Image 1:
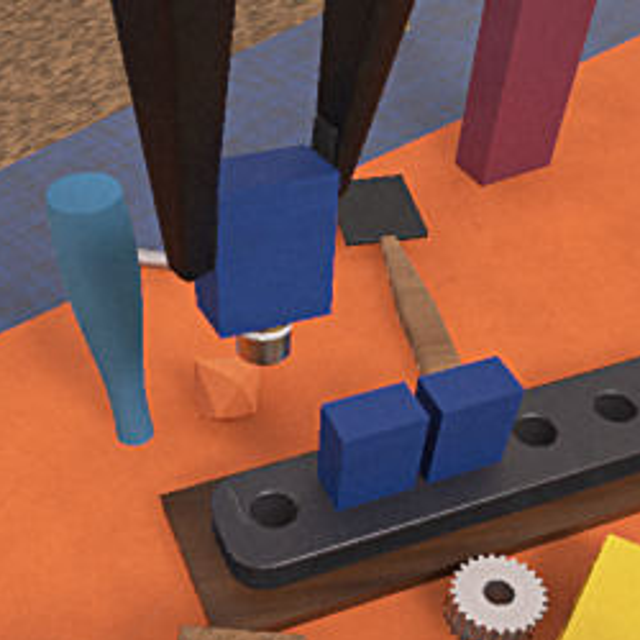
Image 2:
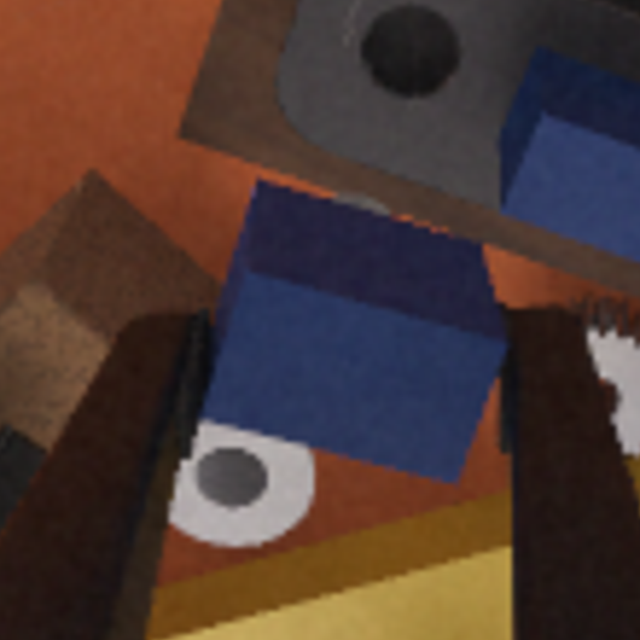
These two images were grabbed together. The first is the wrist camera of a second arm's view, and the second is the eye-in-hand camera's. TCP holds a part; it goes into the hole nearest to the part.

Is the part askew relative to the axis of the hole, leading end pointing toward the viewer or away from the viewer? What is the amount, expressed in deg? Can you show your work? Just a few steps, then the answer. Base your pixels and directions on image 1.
If it were straight, the part would be seen about 52° from end-on
It's seen about 59° from end-on
Its back end leans 59 - 52 = 7° away from the viewer, so its leading end points toward the viewer
Answer: toward, 7°
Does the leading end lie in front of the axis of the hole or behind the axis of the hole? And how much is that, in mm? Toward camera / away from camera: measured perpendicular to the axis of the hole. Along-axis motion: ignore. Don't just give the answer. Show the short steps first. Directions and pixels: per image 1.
Image 1: leading end at (263, 351), hole at (274, 508)
Image 2: leading end at (347, 244), hole at (411, 52)
Let g be the gap along the axis, d the offset away from image 1's camera, and s the offset to the right in image 1
s ≈ -1.8 mm
In image 1 it looks 30.5 mm out along the axis: 0.65 g + 0.76 d + 0.01 s = 30.5
In image 2 it looks 19.6 mm out along the axis: 0.33 g - 0.79 d + 0.52 s = 19.6
Solving: g = 52.0 mm, d = -4.3 mm
Answer: in front, 4.3 mm
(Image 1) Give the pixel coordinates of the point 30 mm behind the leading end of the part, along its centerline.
(261, 185)
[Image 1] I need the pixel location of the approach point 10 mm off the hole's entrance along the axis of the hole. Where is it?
(274, 481)
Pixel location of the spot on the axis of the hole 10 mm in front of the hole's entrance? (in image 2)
(407, 79)
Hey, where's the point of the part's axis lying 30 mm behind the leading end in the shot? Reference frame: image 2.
(354, 368)
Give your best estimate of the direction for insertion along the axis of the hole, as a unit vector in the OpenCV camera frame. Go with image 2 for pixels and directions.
[-0.02, -0.43, 0.90]
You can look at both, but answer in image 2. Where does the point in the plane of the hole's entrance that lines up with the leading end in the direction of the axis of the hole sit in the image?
(378, 67)
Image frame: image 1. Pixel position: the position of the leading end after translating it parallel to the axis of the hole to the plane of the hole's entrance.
(267, 522)
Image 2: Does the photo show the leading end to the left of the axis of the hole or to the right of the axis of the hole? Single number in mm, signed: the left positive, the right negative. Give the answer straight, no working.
3.9
